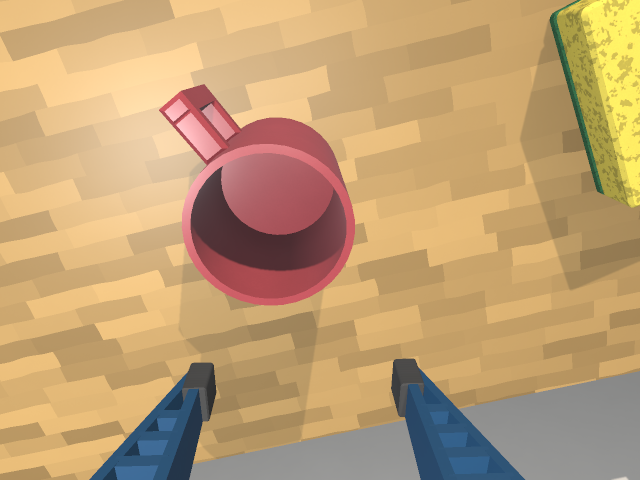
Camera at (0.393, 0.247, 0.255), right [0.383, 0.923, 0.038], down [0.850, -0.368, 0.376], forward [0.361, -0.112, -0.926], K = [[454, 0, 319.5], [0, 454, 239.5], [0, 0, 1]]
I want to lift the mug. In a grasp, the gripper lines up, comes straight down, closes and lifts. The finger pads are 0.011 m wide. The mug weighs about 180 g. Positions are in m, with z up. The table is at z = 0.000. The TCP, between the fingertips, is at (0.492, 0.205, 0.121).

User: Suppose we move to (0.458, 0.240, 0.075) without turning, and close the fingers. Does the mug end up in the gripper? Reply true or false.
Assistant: true

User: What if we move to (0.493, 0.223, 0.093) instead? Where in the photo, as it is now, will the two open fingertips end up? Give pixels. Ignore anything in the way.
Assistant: (267, 320) and (420, 317)

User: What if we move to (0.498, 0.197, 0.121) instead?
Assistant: (202, 397) and (375, 394)

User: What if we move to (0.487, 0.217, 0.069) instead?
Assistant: (252, 285) and (391, 283)

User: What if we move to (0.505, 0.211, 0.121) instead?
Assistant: (243, 397) and (415, 393)
